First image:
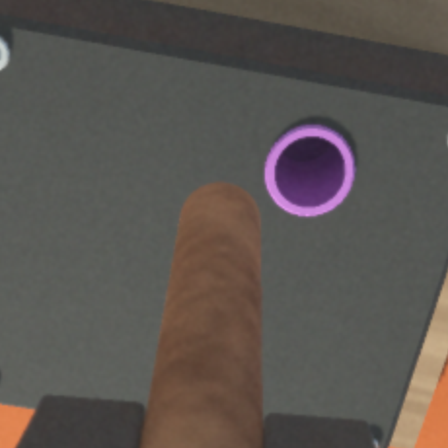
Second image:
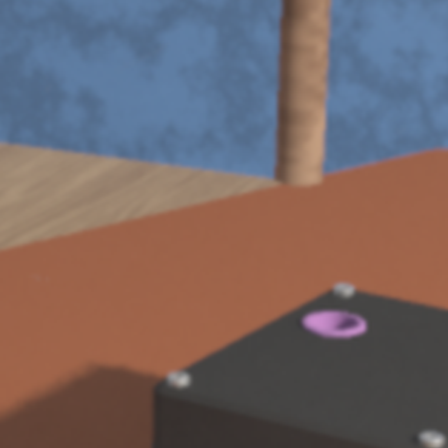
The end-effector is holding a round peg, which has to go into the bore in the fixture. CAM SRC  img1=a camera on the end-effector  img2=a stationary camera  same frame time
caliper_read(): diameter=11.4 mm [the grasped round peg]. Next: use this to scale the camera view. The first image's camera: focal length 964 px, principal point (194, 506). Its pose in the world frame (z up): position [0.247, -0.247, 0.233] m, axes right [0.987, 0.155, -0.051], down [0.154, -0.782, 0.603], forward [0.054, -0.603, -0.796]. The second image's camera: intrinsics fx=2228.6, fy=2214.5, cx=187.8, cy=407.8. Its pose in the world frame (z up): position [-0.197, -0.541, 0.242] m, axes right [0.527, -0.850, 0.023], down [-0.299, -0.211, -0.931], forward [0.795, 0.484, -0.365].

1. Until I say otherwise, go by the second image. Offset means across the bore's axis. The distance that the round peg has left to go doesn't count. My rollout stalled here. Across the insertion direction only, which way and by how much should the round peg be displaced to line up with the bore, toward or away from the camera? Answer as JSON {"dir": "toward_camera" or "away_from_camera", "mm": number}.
{"dir": "away_from_camera", "mm": 12.0}
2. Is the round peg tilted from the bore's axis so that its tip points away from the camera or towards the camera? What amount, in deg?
0°
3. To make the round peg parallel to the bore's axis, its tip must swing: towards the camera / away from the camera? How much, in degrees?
0°
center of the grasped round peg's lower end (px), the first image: (220, 222)
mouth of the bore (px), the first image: (309, 172)
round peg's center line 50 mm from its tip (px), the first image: (205, 409)
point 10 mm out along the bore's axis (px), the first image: (312, 192)
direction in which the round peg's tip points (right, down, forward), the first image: [0.05, -0.60, 0.80]
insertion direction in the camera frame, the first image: [0.05, -0.60, 0.80]
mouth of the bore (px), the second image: (333, 321)
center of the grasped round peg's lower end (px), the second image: (298, 179)
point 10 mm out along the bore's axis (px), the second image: (335, 283)
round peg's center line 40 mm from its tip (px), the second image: (305, 11)
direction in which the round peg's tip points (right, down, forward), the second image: [-0.02, 0.93, 0.37]
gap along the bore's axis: 3.96 cm
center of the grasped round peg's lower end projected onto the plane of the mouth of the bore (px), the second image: (291, 336)
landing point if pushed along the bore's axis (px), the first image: (227, 138)
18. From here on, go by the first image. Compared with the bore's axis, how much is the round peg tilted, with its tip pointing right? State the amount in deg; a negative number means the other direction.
0
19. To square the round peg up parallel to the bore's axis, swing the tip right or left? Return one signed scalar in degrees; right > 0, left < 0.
0
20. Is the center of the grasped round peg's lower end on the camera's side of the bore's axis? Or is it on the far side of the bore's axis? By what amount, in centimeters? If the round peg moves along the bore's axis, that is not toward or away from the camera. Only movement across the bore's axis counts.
camera's side, 0.68 cm
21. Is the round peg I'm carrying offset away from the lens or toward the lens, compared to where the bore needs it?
It's offset toward the lens.
